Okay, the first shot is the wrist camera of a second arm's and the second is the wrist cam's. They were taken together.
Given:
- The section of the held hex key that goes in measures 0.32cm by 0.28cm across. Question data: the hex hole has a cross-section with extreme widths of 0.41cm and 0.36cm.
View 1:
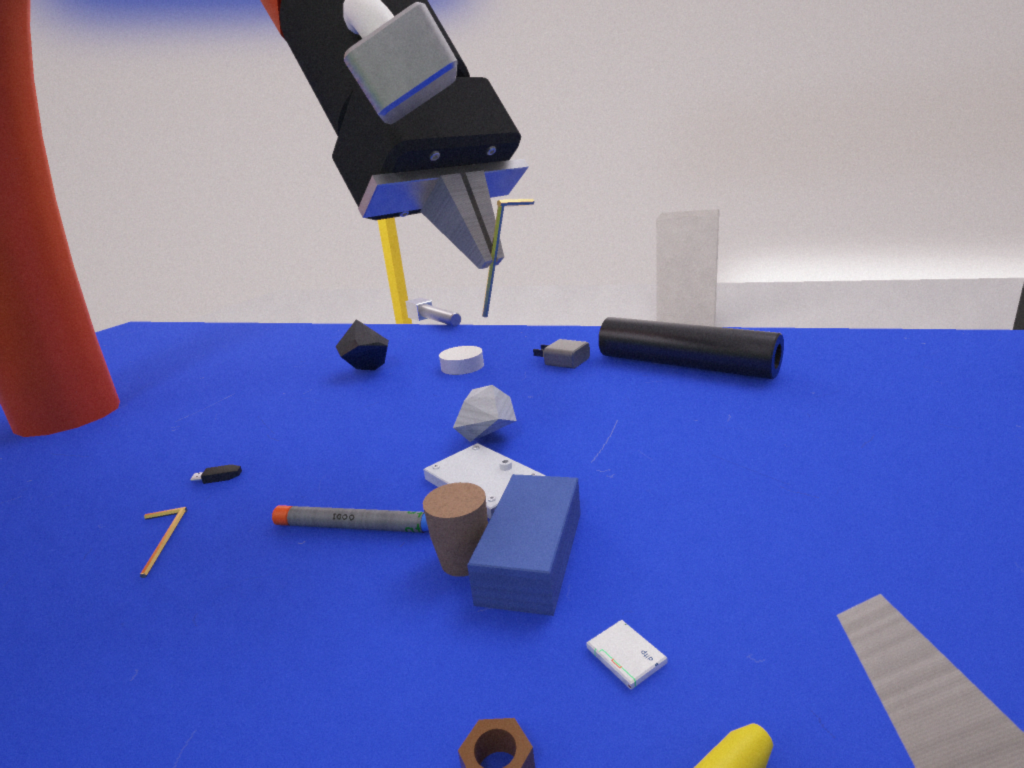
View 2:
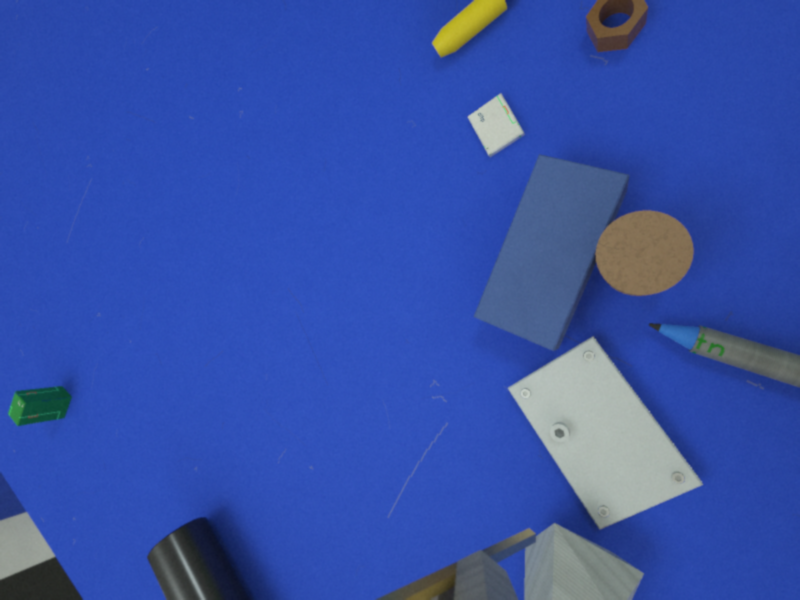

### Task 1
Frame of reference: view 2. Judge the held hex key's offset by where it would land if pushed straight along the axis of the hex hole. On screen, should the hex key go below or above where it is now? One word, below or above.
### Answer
above
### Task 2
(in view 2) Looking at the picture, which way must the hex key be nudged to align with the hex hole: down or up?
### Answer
Up
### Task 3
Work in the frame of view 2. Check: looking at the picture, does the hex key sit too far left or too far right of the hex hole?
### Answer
Too far right
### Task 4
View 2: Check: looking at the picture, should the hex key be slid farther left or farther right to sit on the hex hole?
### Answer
Farther left
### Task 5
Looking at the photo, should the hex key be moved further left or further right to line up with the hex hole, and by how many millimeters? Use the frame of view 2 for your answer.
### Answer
Further left, 1.7 mm
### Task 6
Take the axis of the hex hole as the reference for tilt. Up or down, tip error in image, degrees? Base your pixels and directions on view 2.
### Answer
Down 10°
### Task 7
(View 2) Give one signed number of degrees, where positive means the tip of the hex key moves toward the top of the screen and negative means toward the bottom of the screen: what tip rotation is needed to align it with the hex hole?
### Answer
10
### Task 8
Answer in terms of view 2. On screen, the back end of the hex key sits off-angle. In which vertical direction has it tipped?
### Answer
Up
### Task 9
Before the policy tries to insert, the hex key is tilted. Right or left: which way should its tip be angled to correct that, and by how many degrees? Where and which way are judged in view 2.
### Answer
Left, 13 degrees
